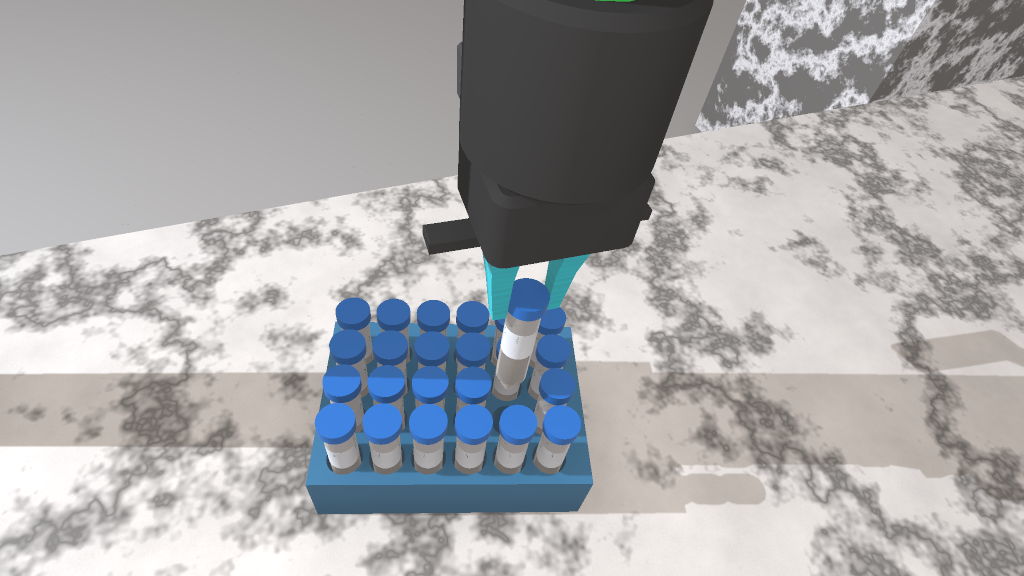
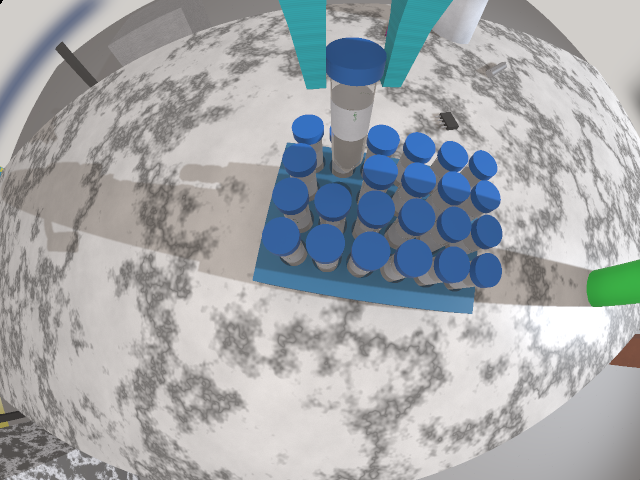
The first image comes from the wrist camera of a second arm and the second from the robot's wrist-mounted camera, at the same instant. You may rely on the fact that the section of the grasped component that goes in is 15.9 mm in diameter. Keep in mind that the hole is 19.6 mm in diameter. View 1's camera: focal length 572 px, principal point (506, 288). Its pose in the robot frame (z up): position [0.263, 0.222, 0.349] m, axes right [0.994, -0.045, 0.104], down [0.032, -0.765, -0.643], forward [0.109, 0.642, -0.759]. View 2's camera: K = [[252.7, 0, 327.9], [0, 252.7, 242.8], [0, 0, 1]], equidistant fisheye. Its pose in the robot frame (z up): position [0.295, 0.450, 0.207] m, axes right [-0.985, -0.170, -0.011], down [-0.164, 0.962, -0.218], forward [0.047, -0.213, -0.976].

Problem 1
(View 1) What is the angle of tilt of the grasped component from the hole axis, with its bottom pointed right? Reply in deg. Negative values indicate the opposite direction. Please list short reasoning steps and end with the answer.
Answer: Bottom at (507, 386)
50 mm back along its center line: (520, 331)
If it were straight, that would be at (519, 331)
The difference has a component of 1.1 px right
At about 2.12 px/mm, that's 1.1 / 2.12 = 0.5 mm
Its top leans asin(0.5 / 50) = 1° that way, so its bottom points left
Final answer: -1
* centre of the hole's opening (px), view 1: (507, 420)
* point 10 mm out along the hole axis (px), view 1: (509, 412)
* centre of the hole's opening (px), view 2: (337, 194)
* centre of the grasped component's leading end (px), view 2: (346, 169)
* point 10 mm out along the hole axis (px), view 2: (338, 187)
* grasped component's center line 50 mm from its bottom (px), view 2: (351, 108)
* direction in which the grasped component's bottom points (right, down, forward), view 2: [0.02, 0.22, 0.98]
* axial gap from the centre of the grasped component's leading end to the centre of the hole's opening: 37.9 mm
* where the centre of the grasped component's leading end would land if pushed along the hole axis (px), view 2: (343, 195)
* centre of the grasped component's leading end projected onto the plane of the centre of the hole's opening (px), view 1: (501, 419)
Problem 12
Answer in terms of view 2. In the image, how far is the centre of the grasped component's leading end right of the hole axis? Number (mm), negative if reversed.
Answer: 3.9
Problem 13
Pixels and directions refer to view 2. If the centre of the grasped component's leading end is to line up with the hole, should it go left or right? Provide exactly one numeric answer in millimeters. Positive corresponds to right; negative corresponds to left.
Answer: -3.9
